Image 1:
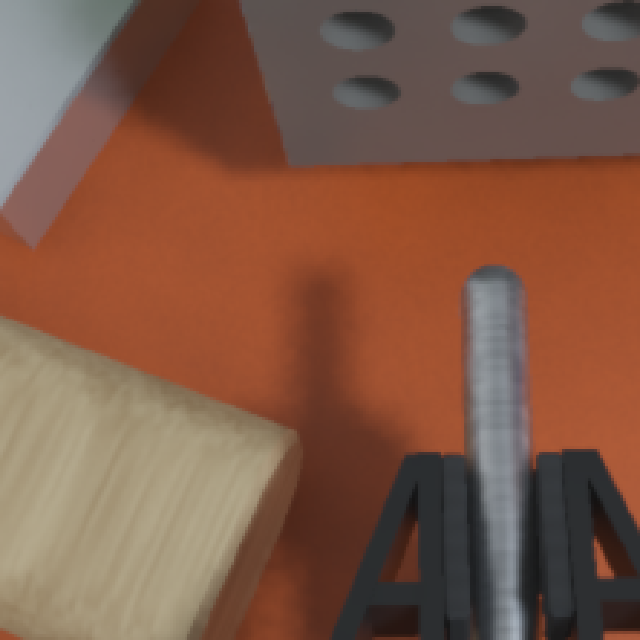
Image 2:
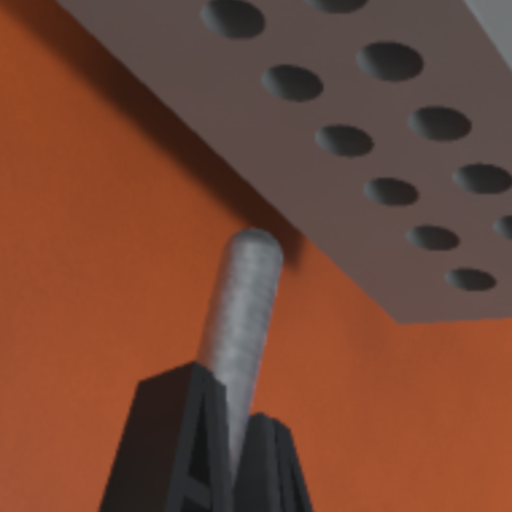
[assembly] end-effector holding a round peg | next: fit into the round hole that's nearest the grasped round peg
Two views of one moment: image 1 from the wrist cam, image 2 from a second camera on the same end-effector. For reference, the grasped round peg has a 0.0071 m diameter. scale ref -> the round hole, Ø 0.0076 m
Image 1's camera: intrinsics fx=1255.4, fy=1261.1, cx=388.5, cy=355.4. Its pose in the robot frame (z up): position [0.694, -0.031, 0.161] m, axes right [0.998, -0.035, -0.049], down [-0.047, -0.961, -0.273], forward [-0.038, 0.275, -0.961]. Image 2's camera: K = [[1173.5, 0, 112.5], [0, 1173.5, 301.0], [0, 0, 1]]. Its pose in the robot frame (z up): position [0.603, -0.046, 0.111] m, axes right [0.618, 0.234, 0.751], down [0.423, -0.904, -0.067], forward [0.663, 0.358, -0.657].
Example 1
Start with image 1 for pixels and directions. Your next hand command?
It's lined up and straight, so slide it straight in.
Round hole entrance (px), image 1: [485, 88]
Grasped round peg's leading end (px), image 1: [492, 266]
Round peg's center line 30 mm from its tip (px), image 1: [503, 552]
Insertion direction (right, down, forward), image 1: [-0.01, -0.96, 0.27]
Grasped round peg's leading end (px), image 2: [257, 232]
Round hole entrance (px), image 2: [292, 83]
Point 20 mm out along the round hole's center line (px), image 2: [259, 226]
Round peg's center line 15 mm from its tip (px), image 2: [230, 351]
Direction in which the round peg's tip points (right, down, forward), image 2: [0.25, -0.89, 0.37]
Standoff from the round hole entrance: 20.8 mm
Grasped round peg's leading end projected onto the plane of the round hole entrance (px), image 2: [291, 84]
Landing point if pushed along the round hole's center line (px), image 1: [485, 89]
